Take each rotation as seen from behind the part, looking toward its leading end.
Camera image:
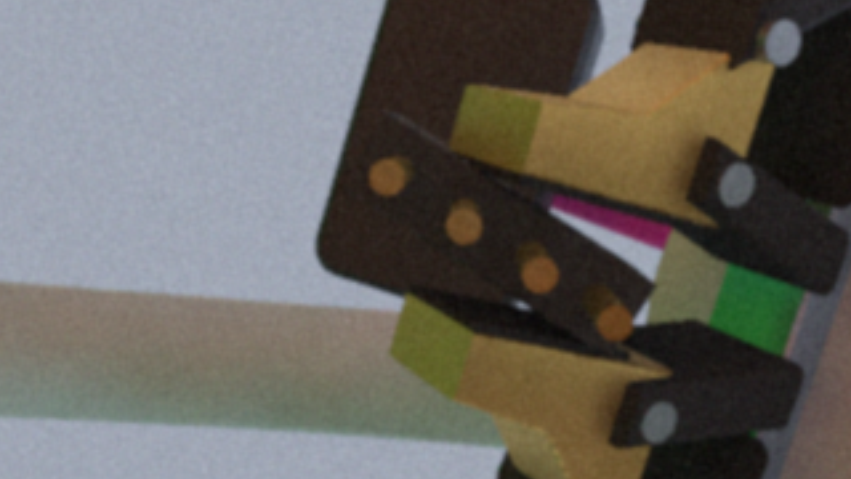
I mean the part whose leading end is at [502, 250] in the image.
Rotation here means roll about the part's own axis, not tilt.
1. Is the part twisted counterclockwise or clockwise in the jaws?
Counterclockwise
